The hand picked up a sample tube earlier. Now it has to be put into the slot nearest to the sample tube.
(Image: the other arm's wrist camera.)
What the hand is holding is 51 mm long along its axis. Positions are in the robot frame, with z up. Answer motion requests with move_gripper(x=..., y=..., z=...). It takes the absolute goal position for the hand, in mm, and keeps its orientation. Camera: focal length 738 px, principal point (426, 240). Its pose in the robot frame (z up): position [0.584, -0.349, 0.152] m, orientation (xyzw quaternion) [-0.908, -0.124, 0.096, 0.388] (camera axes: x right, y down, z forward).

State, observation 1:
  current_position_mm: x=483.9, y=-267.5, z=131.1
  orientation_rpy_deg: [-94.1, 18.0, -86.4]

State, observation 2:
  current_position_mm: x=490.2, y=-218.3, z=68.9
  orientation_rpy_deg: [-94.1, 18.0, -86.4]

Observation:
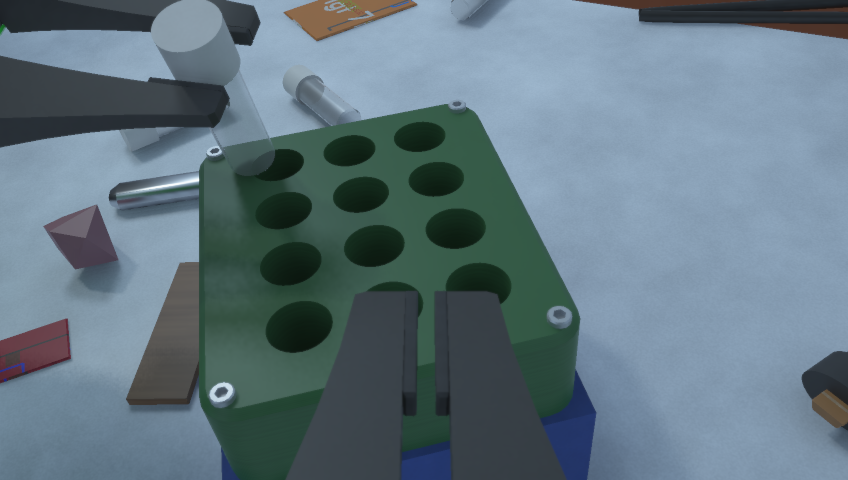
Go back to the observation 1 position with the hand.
move_gripper(x=483.9, y=-267.5, z=131.1)
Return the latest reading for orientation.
[-94.1, 18.0, -86.4]
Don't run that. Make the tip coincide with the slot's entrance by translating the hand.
move_gripper(x=497.0, y=-217.2, z=66.9)
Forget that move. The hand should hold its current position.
move_gripper(x=490.2, y=-218.3, z=68.9)
